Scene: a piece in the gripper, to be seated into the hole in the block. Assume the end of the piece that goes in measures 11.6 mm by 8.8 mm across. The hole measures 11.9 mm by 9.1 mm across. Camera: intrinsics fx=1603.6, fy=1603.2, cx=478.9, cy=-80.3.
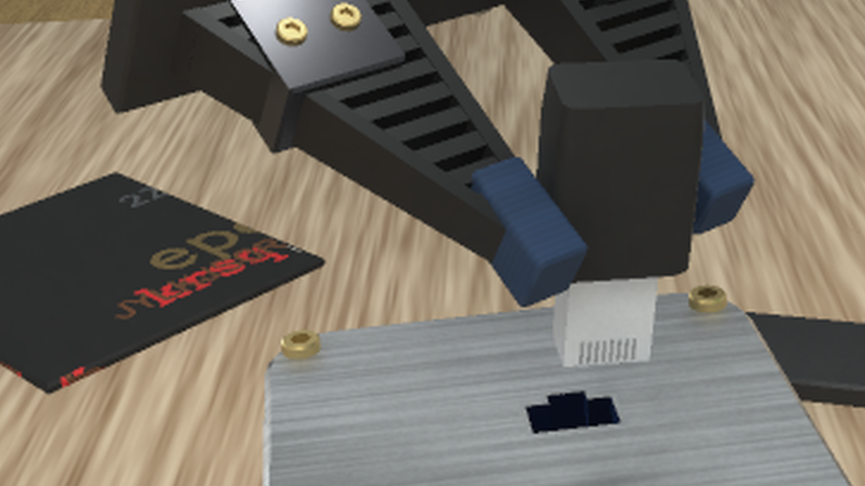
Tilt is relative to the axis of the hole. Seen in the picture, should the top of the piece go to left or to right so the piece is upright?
left
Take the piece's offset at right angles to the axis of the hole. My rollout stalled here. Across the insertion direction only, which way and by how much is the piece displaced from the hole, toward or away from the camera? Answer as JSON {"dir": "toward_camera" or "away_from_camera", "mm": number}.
{"dir": "toward_camera", "mm": 1.7}
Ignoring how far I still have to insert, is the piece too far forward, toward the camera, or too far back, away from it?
It's too far forward.
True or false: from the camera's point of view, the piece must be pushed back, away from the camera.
True
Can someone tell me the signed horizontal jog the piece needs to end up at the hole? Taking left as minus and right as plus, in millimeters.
-4.1 mm
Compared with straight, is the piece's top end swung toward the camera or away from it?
The top end is swung toward the camera.
